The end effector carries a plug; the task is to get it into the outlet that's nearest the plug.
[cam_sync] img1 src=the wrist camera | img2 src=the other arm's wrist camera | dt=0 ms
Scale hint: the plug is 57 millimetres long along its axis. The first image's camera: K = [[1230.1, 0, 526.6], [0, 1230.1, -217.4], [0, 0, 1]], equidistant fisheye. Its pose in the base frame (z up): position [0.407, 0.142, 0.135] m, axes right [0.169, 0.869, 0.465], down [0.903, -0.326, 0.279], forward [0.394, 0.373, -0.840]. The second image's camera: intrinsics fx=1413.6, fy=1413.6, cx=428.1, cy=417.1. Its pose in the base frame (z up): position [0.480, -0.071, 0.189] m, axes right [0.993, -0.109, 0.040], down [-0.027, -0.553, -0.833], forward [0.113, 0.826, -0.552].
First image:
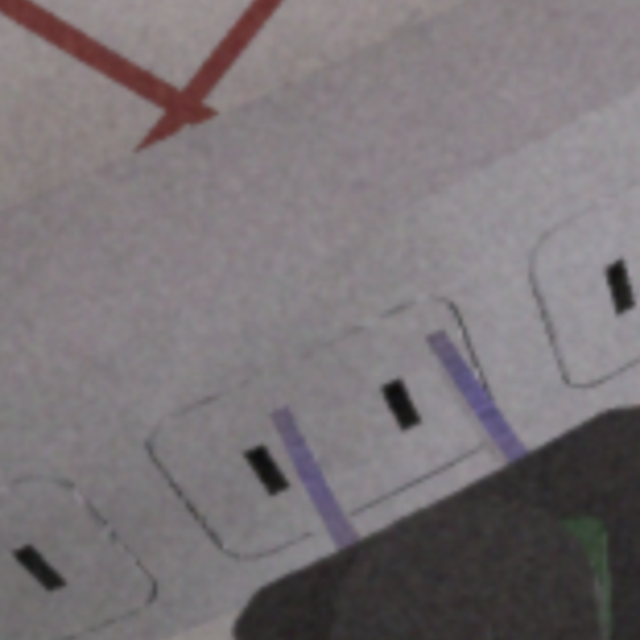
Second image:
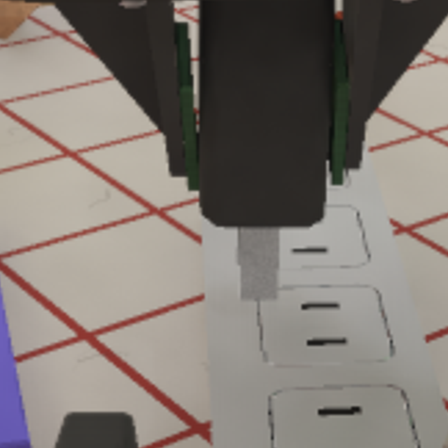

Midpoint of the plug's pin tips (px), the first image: (366, 391)
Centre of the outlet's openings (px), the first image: (334, 438)
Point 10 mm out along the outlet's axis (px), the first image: (380, 522)
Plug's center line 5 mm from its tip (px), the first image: (393, 438)
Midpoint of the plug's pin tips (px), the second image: (256, 281)
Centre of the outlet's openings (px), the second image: (323, 323)
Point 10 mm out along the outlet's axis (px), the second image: (323, 272)
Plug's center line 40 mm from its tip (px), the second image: (262, 56)
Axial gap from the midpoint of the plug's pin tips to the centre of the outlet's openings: 6.7 mm
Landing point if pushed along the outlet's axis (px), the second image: (257, 314)
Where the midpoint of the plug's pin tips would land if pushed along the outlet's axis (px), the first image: (334, 336)
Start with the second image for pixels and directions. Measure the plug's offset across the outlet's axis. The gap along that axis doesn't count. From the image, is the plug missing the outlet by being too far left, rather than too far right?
Yes
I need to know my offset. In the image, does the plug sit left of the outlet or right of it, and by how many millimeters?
Left of it, 11.5 mm
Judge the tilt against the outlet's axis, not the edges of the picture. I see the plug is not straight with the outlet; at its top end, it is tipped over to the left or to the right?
It is tipped to the right.
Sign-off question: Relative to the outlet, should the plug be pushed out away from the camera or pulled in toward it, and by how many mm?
In toward the camera, 3.2 mm
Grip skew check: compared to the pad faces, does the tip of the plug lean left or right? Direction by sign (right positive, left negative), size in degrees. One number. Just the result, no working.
-4
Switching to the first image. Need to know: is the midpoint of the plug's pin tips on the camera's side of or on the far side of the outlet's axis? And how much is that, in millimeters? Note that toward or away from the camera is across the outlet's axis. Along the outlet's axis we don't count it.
Camera's side, 11.2 mm
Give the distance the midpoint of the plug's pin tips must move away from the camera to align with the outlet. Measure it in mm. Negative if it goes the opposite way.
11.2
